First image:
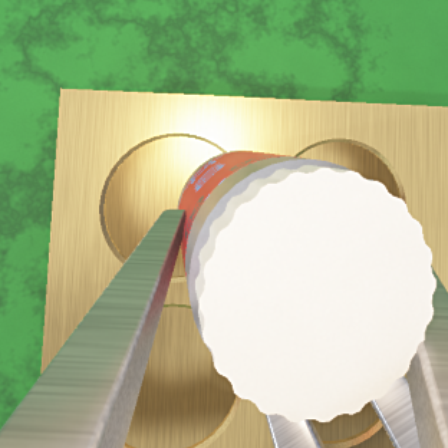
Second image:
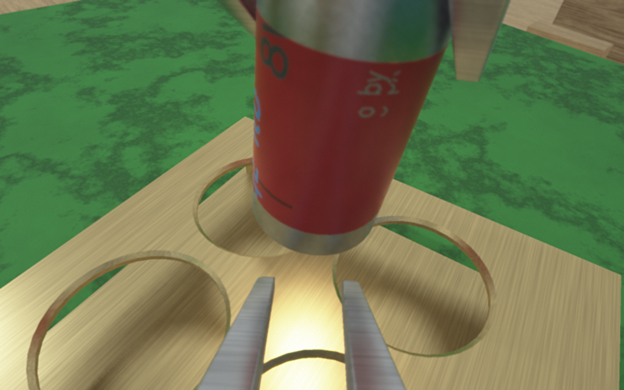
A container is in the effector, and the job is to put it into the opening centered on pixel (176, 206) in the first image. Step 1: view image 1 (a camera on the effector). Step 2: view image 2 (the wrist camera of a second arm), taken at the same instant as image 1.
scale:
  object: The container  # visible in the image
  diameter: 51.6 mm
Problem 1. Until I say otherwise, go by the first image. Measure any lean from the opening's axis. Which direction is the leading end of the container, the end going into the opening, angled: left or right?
left
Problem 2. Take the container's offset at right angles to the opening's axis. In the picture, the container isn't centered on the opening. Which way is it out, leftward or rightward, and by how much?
Rightward, 26 mm
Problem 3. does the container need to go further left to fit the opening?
yes
